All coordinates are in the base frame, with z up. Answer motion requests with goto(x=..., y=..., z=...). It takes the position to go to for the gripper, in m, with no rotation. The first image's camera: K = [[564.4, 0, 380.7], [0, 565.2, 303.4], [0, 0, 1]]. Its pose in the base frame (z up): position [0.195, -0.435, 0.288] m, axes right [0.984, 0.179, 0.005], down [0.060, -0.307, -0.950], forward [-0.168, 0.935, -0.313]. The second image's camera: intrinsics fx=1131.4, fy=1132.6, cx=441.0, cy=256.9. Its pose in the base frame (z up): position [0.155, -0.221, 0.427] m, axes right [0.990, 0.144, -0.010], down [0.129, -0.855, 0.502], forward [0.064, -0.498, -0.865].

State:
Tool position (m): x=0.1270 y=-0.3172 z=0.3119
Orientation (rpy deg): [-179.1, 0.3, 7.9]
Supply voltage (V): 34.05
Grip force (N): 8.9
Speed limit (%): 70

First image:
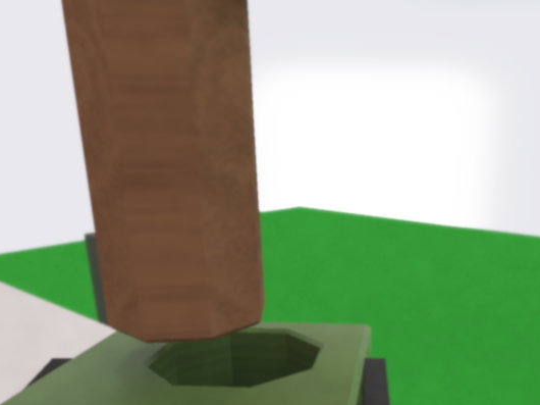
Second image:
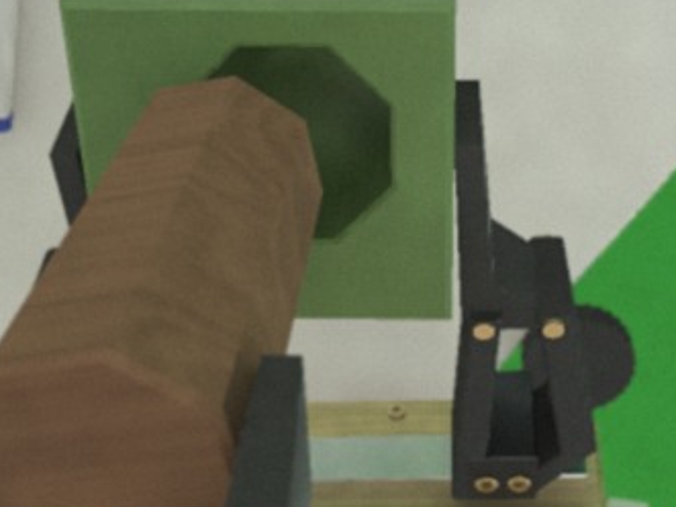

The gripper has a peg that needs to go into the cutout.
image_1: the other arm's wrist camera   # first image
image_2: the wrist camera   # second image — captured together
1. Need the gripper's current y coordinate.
-0.3172
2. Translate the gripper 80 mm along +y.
goto(x=0.1270, y=-0.2372, z=0.3119)
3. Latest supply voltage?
34.05 V
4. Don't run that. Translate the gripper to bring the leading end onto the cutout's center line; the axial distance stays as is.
goto(x=0.1376, y=-0.3153, z=0.3118)
